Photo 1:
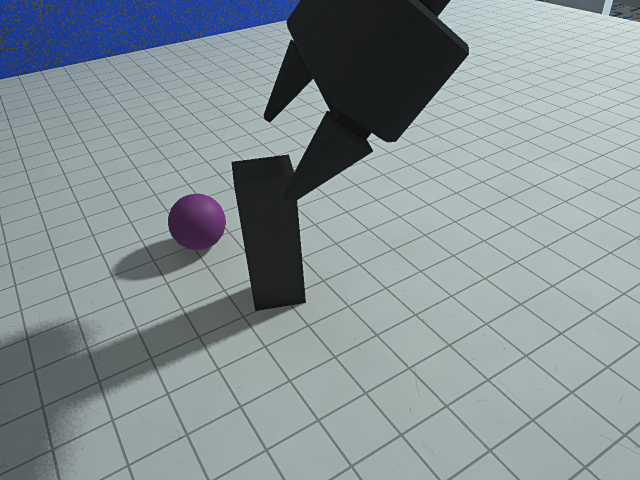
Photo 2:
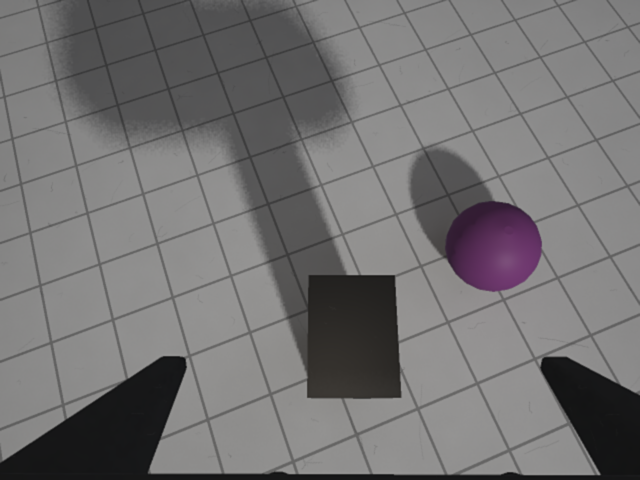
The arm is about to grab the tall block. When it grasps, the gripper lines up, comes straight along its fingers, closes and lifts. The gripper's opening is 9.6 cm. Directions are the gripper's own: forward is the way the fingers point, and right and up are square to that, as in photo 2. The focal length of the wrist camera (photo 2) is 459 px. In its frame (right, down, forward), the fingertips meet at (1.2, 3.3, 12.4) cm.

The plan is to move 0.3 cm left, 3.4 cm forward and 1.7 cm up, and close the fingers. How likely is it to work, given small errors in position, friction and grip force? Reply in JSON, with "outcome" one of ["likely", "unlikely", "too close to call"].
{"outcome": "too close to call"}

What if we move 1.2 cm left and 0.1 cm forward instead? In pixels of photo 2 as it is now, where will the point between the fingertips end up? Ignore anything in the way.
(317, 361)

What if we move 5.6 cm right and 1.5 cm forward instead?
(546, 332)
